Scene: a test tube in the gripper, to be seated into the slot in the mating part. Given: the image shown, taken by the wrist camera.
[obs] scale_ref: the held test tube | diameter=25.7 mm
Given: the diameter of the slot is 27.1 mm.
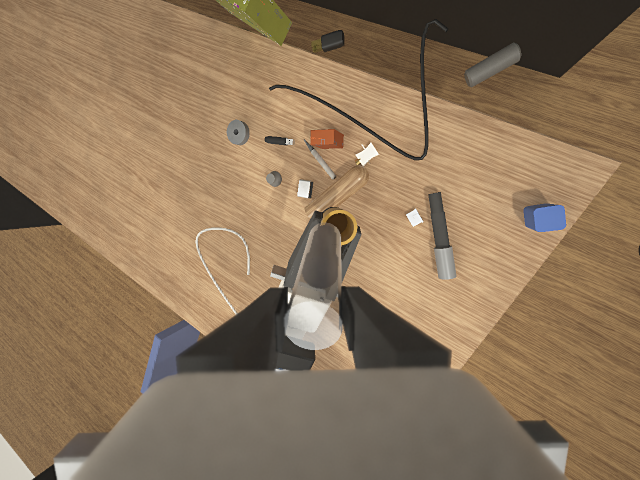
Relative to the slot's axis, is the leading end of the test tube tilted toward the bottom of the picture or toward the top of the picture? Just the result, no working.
Up
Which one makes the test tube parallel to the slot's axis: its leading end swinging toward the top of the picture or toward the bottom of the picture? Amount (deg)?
12 degrees down
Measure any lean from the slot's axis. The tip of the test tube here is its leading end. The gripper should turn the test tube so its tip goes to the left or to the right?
So the tip goes to the left.
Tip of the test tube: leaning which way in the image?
Right
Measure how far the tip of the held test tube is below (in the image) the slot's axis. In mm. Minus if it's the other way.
4.2
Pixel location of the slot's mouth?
(339, 227)
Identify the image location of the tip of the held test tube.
(325, 237)
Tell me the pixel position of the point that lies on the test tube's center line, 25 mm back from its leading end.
(323, 249)
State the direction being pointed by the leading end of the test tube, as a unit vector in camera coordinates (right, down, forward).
[0.06, -0.36, 0.93]
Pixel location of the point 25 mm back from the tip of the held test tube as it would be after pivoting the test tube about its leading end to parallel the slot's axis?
(326, 242)
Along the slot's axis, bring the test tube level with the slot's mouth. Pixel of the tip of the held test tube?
(323, 232)
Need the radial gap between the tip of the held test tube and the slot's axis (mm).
15.2
